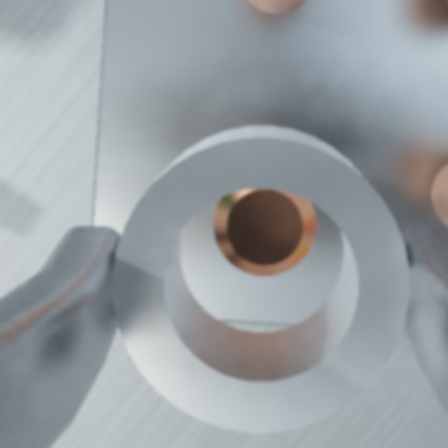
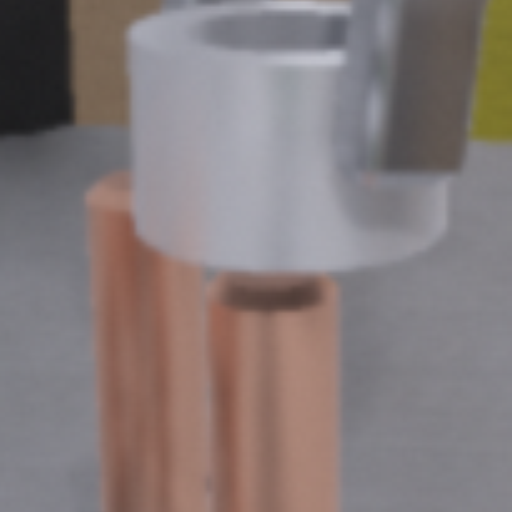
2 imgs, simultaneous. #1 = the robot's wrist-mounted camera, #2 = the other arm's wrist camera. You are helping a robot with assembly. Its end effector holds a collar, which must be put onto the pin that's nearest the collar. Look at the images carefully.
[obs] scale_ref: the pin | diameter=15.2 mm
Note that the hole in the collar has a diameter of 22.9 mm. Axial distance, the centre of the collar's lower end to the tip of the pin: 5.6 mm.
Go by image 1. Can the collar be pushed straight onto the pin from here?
Yes. It's lined up and straight, so slide it straight on.
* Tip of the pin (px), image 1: (264, 227)
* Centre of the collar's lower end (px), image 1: (261, 250)
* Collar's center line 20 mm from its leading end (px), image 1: (261, 282)
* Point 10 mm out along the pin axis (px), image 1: (265, 239)
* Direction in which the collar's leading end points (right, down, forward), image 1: [0.00, -0.03, 1.00]
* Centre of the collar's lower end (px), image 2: (291, 223)
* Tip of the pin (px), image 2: (271, 272)
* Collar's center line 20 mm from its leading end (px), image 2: (290, 48)
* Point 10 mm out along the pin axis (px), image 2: (270, 187)
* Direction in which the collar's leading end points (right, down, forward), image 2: [-0.01, 0.95, 0.32]
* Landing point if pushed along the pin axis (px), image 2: (291, 270)
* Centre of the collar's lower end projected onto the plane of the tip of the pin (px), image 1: (261, 243)
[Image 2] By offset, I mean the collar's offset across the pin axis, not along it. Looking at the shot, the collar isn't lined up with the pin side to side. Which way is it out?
Right
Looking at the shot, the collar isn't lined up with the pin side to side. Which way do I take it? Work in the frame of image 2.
Left
